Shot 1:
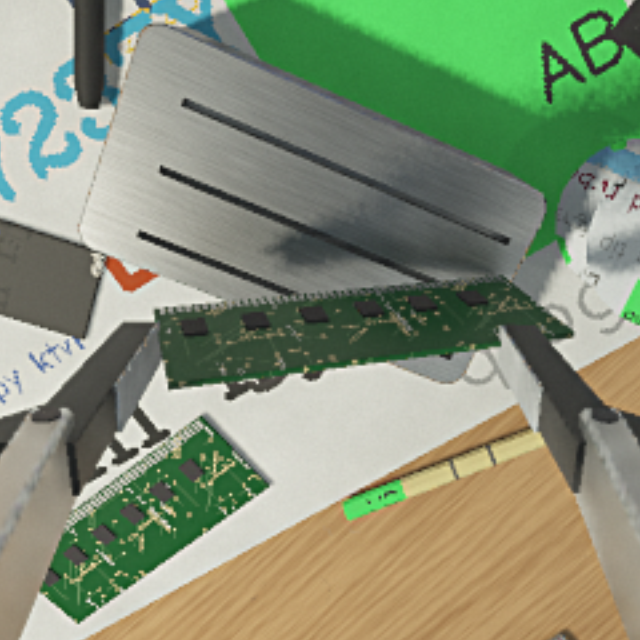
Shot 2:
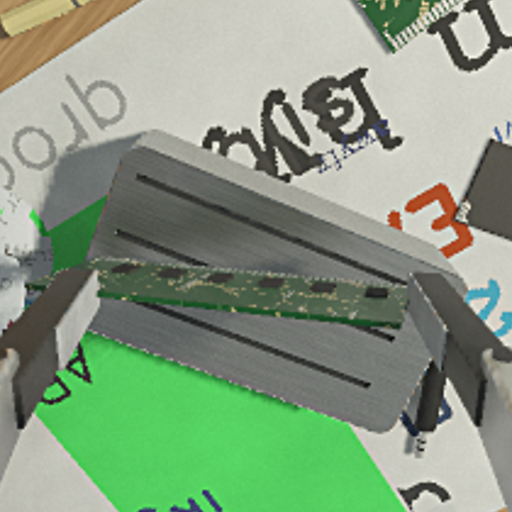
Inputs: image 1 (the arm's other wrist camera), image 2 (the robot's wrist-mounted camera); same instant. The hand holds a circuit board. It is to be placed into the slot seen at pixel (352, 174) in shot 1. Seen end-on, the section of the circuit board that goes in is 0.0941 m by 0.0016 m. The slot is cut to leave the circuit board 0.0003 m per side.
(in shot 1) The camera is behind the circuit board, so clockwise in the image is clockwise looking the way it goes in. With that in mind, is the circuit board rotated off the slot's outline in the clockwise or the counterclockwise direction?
It's rotated off in the counterclockwise direction.
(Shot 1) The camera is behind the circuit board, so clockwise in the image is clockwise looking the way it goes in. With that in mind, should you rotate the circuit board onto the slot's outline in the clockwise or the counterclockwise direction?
Rotate it in the clockwise direction.
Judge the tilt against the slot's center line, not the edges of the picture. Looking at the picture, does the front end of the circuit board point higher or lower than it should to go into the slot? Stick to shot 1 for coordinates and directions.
higher
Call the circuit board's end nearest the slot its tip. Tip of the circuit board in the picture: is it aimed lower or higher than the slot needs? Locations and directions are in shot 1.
higher
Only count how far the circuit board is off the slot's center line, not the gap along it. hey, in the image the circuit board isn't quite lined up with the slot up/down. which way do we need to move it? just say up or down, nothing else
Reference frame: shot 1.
up
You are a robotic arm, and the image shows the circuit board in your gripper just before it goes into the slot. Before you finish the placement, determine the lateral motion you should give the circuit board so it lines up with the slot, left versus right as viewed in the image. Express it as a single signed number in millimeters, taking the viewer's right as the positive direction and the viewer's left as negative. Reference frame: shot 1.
+3.7 mm
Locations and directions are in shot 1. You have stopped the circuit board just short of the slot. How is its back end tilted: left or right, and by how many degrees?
Right, 17°
